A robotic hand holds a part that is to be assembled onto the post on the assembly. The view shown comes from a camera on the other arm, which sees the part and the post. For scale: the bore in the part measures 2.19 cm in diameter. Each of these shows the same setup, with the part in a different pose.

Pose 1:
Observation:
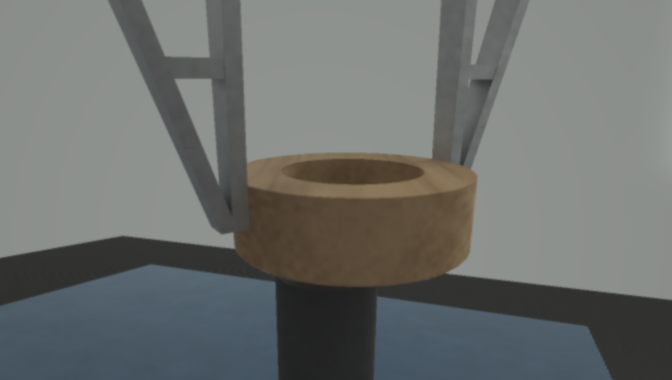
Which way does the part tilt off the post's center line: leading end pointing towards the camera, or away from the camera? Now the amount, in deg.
0.0°
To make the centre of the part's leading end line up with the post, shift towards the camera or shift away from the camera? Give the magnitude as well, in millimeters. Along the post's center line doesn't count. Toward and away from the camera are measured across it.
Away, 4 mm

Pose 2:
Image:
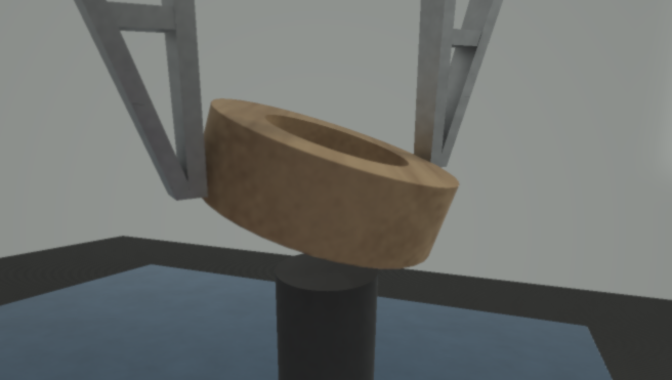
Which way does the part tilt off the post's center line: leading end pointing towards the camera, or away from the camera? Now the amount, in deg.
Away, 1.9°
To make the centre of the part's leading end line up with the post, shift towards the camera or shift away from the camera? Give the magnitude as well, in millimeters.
Away, 6 mm

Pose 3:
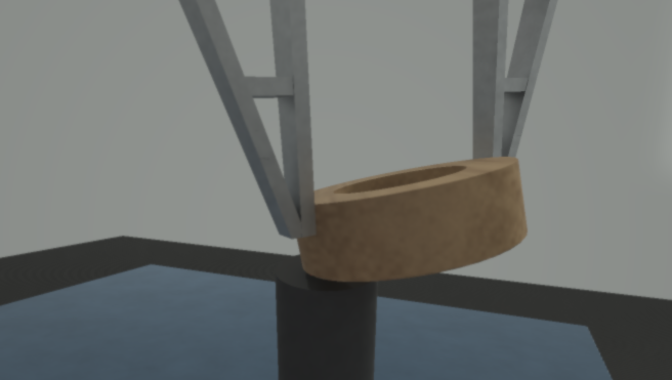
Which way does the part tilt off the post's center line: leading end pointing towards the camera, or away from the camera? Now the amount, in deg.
Towards, 6.6°

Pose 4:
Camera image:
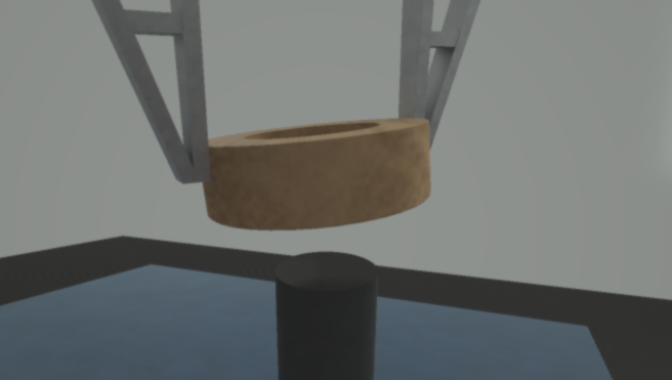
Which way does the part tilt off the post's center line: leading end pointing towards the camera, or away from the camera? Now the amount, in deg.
Towards, 1.6°
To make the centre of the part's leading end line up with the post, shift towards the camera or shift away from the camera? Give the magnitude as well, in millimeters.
Towards, 1 mm

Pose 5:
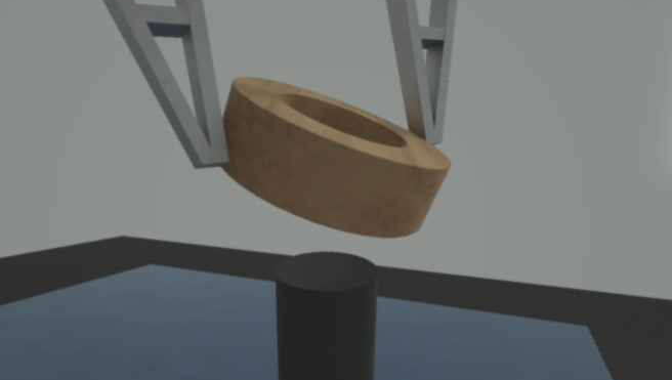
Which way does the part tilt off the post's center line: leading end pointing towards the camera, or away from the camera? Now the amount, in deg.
Away, 6.5°
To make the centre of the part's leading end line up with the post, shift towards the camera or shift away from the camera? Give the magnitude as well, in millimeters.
Towards, 4 mm

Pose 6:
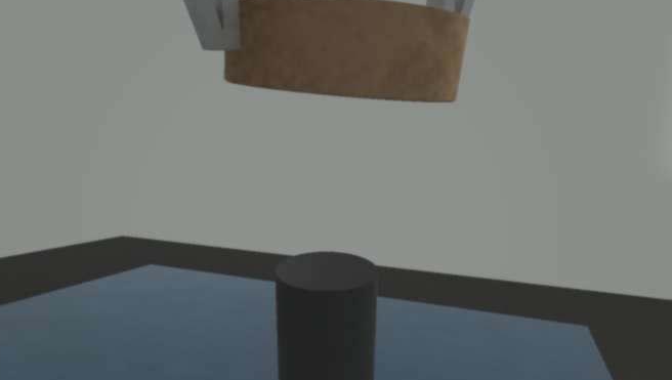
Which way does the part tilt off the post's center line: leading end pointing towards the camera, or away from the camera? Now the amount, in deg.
Away, 1.7°
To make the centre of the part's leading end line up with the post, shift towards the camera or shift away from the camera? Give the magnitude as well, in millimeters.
Towards, 4 mm

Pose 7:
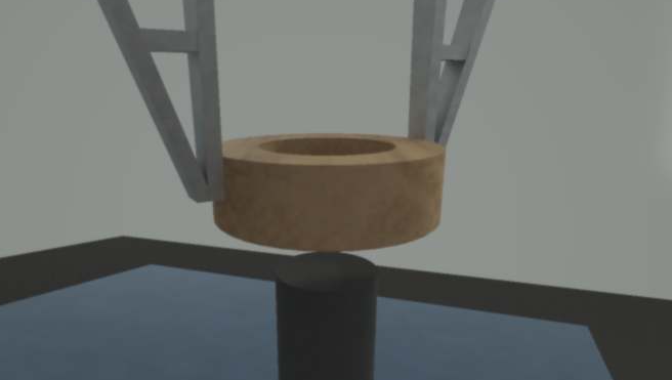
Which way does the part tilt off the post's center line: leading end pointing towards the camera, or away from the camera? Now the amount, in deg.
0.0°
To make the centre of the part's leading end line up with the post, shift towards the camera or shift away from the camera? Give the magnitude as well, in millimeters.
0 mm

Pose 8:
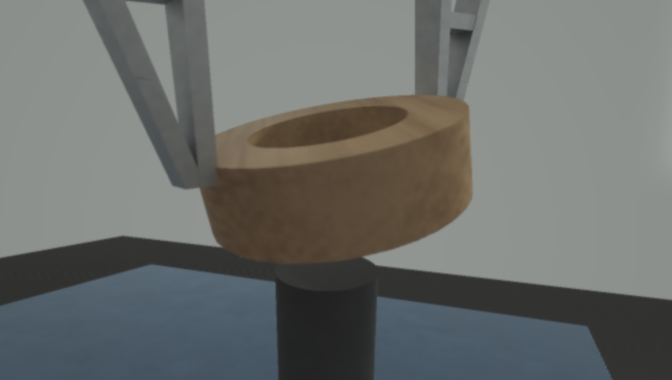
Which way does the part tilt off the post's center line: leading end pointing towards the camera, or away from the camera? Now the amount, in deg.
Away, 6.1°
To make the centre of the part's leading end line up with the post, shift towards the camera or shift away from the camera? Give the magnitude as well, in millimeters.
Away, 9 mm
